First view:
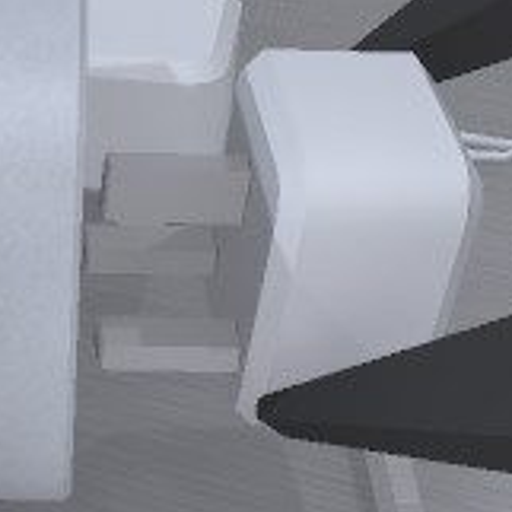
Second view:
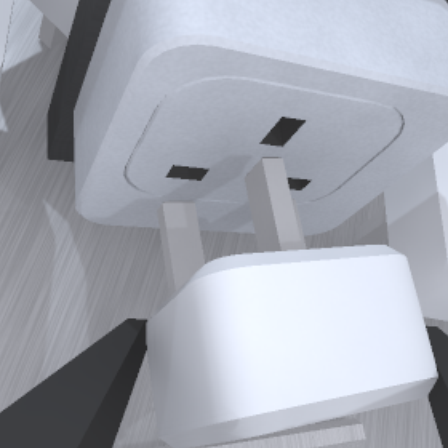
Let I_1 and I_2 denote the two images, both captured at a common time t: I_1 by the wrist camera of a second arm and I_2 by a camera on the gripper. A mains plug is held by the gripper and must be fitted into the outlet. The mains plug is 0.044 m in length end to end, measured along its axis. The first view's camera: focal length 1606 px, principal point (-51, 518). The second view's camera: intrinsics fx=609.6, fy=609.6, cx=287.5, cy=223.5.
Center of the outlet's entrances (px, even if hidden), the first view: (80, 187)
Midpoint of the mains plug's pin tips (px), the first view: (96, 235)
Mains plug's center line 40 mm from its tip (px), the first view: (393, 242)
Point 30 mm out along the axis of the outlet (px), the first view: (311, 191)
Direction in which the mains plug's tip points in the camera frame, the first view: [-1.00, -0.02, -0.04]
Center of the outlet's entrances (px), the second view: (263, 154)
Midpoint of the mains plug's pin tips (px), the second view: (246, 183)
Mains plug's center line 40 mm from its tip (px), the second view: (290, 401)
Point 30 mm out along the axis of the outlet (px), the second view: (288, 315)
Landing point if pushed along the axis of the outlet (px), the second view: (244, 171)
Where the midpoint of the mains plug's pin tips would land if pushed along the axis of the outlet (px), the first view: (78, 235)
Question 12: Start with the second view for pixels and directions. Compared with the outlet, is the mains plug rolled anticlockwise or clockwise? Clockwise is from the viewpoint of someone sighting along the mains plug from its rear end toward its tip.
Anticlockwise
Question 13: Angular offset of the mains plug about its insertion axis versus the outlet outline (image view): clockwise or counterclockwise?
counterclockwise
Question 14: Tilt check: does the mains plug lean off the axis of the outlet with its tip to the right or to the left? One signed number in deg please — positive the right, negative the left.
-3
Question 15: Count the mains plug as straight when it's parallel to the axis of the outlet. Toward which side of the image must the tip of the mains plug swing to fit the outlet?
Right
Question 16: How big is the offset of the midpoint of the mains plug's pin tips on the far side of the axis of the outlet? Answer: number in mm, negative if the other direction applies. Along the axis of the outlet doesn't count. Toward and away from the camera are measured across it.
6
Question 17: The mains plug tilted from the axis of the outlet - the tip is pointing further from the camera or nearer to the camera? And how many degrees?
Nearer, 5°
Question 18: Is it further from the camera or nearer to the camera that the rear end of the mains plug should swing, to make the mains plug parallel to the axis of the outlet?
Nearer
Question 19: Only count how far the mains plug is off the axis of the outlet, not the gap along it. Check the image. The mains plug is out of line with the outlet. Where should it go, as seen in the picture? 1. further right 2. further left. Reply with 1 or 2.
1
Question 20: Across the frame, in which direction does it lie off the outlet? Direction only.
left
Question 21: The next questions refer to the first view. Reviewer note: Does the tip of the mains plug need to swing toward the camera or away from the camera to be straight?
The tip needs to swing 6° away from the camera.
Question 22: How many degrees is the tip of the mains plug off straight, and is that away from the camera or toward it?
6°, toward the camera
